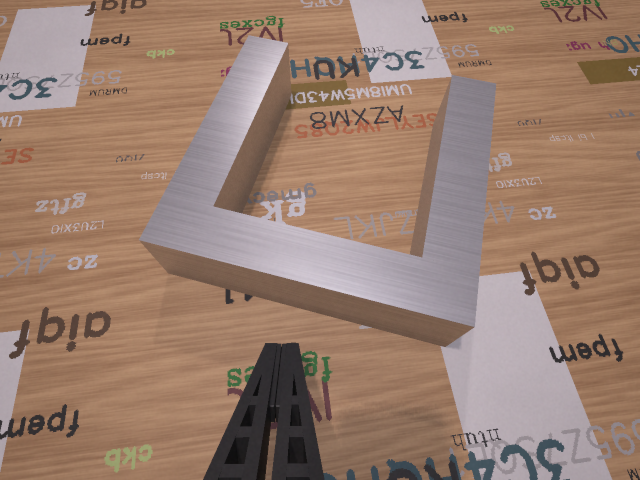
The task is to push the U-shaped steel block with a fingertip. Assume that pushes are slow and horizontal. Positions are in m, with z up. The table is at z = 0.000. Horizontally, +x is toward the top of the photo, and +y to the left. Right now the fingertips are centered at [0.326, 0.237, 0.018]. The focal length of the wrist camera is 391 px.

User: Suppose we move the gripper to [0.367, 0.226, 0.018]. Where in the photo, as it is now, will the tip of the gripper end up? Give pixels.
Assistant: [317, 239]

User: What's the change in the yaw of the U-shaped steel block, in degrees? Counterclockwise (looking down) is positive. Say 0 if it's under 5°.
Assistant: 0
